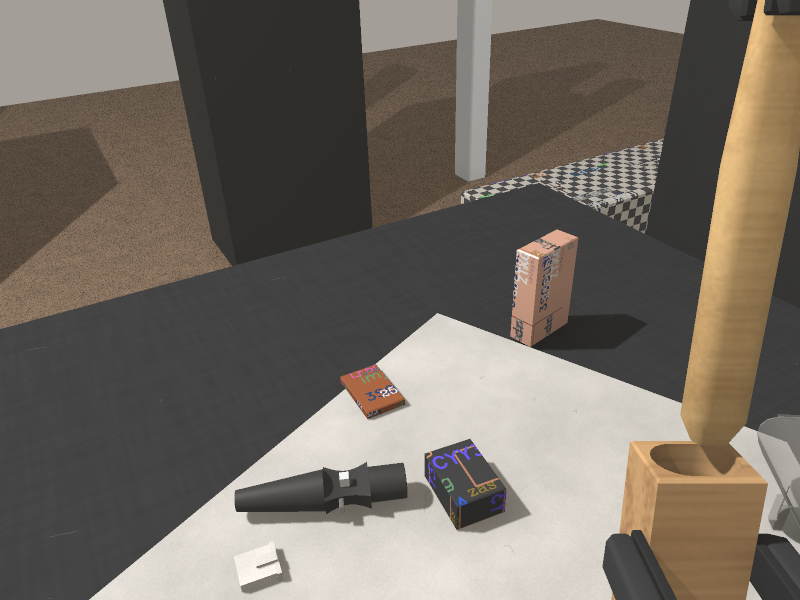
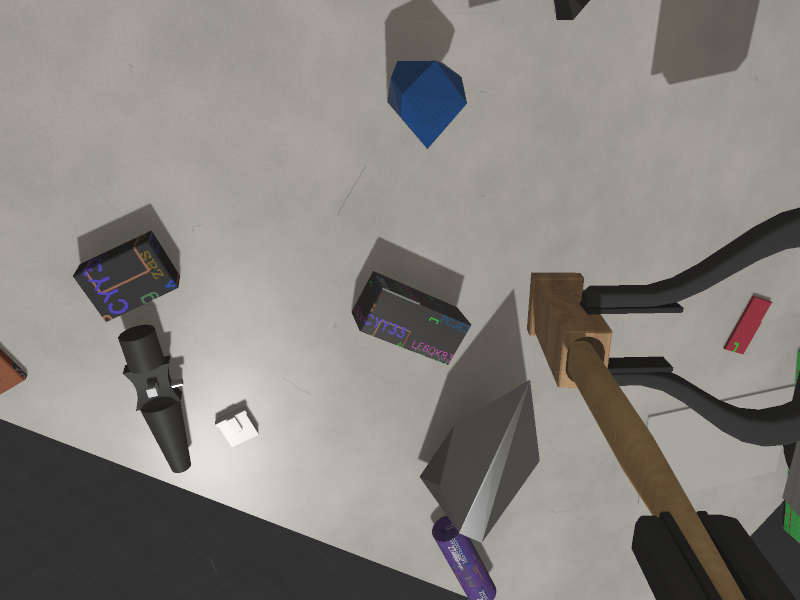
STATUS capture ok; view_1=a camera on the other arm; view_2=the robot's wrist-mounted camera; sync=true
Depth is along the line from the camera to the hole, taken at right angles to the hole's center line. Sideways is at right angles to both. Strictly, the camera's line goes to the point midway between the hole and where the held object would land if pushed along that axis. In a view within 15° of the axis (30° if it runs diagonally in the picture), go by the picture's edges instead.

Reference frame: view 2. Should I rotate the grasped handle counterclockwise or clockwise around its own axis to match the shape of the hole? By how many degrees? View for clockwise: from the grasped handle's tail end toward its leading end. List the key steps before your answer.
Across its leading end, its midline runs from [569, 352] to [583, 352]
Matched to the hole, that would run from [569, 352] to [583, 352]
So it's rolled about 0°
So: 0°
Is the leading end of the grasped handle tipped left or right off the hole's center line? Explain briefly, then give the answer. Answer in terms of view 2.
Leading end at [576, 352]
50 mm back along its center line: [649, 473]
If it were straight, that would be at [640, 473]
The difference has a component of 8.7 px right
At about 5.61 px/mm, that's 8.7 / 5.61 = 1.6 mm
Its tail end leans asin(1.6 / 50) = 2° that way, so its leading end points left
So: Left
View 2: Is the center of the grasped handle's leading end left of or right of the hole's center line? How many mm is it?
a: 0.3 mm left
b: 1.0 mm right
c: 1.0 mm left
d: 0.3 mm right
c
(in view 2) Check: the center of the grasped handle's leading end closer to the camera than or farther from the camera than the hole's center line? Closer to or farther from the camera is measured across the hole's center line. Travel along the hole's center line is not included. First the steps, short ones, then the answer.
View 2: leading end at [576, 352], hole at [585, 360]
View 1: leading end at [709, 439], hole at [695, 459]
Let g be the gap along the axis, d the offset away from view 2's camera, and s the offset to the right in view 2
s ≈ -1.0 mm
In view 2 it looks -2.9 mm out along the axis: 0.51 g + 0.86 d = -2.9
In view 1 it looks 3.5 mm out along the axis: 0.88 g - 0.39 d - 0.25 s = 3.5
Solving: g = 1.7 mm, d = -4.4 mm
So: Closer
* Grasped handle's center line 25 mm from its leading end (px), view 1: [735, 293]
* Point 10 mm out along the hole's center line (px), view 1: [704, 401]
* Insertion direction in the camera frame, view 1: [0.00, 0.96, 0.29]
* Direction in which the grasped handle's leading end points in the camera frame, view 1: [0.00, 0.95, 0.33]
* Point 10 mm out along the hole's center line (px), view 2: [595, 379]
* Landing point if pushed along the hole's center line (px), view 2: [574, 349]
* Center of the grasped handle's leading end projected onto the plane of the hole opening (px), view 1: [707, 449]
